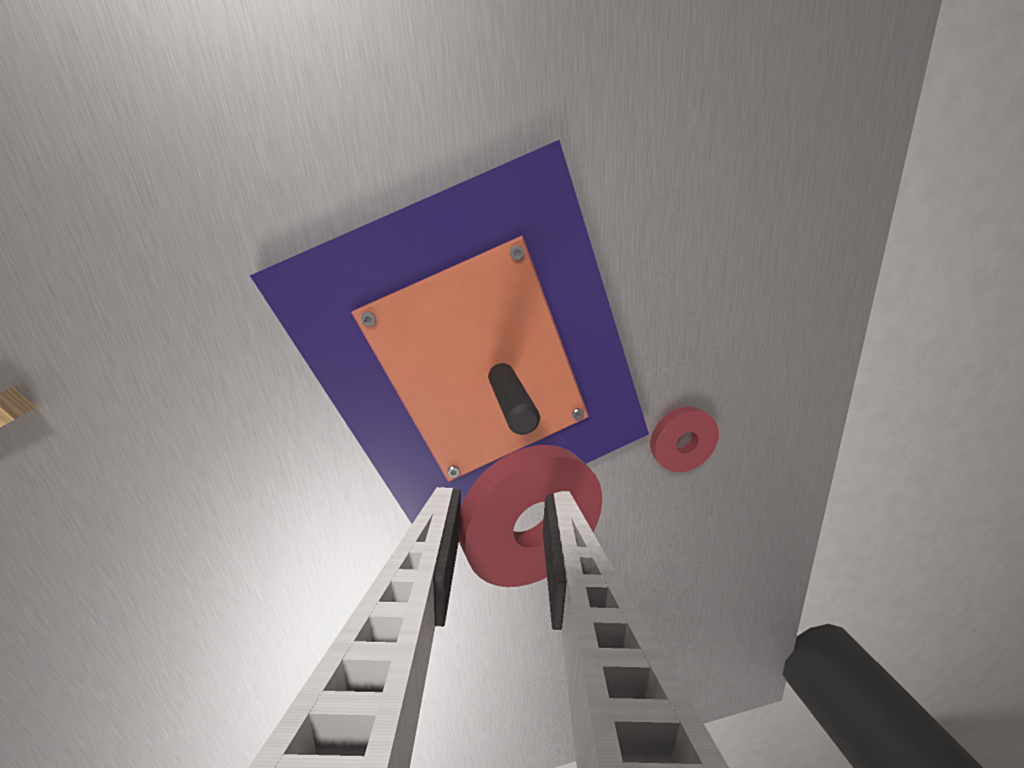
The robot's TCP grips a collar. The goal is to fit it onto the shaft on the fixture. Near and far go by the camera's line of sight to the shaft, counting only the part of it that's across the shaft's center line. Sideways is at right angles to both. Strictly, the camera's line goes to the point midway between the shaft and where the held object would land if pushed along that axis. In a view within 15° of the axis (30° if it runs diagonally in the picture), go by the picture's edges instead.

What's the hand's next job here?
Tilt the collar's back end 12° to the left and 6° toward the viewer, pivoting on its leading end. Shift the collar 11.2 mm to the right. Then guide it straight on.
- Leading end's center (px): x=526, y=509
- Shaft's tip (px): x=525, y=421
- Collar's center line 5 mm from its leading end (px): x=534, y=520
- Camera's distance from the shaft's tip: 17.6 cm
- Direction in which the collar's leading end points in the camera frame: [-0.41, -0.36, 0.84]
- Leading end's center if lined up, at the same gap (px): x=562, y=494
